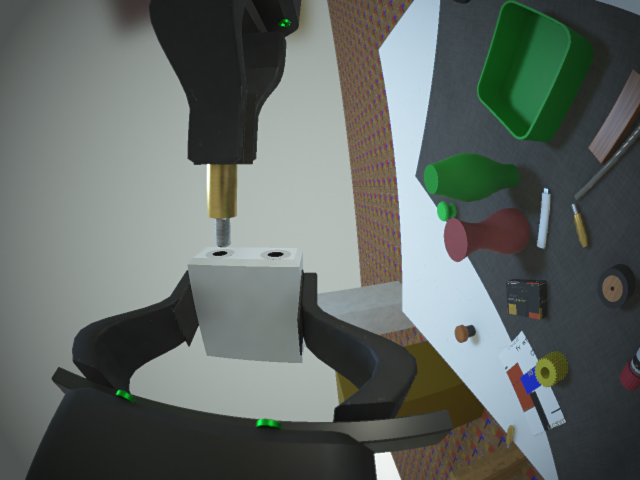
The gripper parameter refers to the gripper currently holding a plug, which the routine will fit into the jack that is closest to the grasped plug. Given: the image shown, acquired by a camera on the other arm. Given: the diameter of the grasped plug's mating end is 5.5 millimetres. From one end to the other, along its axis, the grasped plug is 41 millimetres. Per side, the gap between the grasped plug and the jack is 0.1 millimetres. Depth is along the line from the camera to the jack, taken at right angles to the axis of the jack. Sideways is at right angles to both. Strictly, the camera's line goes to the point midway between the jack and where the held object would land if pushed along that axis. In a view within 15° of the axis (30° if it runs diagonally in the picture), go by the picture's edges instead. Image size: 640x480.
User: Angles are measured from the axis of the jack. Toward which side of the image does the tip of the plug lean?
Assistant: Left
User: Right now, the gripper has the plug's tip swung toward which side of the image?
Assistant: Left
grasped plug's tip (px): x=223, y=245
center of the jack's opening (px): x=220, y=253
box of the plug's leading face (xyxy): [218, 244, 228, 247]
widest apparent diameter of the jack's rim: 15 px
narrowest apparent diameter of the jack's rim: 5 px
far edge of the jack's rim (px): x=219, y=251
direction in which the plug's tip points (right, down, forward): [-0.05, 0.96, 0.27]
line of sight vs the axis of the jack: 72°
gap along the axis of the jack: 3 mm
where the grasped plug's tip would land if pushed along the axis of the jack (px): x=224, y=253
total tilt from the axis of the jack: 3°
